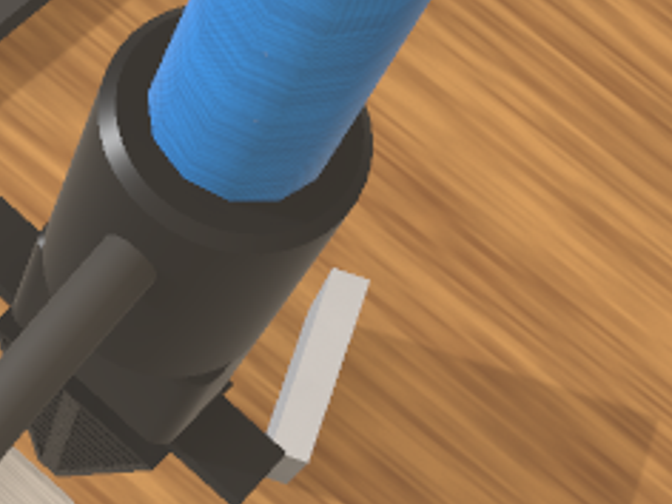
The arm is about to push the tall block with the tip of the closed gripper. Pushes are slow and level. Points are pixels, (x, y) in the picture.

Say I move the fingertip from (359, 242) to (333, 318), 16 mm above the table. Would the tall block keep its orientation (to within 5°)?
Yes.
